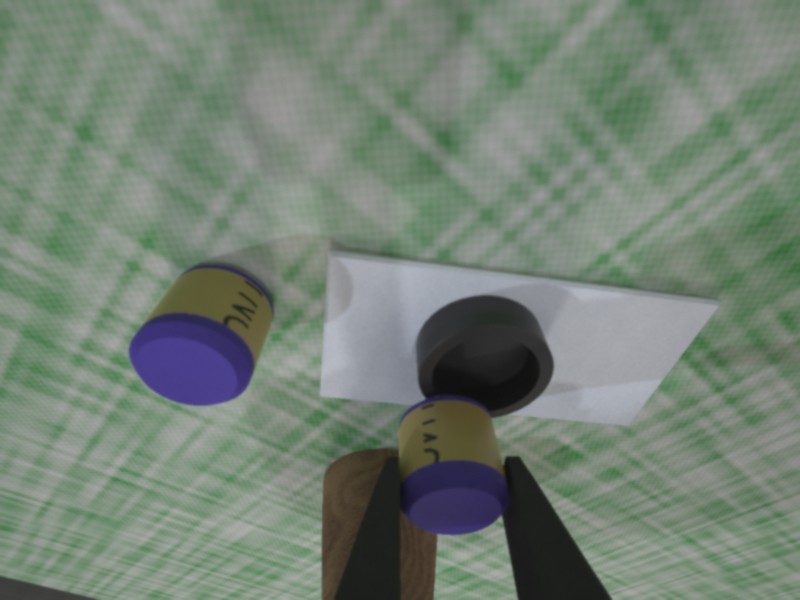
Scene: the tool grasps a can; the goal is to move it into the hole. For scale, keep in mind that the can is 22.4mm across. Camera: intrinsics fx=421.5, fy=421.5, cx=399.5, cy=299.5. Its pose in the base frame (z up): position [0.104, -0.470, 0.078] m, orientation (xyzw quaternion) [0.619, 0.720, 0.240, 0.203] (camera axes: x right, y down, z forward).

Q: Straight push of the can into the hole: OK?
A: Not yet. Shift the can 10.9 mm to the right and 12.8 mm nearer to the camera. Then guide it straight in.
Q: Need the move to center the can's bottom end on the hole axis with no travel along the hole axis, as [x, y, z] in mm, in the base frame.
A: [-15.8, 5.9, 0.0]
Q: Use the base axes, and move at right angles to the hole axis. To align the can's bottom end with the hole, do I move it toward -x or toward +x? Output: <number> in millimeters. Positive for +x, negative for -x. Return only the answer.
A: -15.8
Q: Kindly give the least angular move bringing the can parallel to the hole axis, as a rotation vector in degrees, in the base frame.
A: [0, 1, 0]
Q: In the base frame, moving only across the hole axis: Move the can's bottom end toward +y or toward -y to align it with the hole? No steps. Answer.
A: +y
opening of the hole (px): x=485, y=377
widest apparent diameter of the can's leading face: 75 px
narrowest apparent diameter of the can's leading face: 48 px
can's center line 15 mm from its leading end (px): x=451, y=476
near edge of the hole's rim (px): x=481, y=338
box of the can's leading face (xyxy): [407, 394, 482, 443]
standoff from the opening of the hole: 0.3 mm
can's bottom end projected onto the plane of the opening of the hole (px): x=444, y=419
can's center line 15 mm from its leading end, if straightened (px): x=451, y=477
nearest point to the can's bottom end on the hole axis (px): x=485, y=378
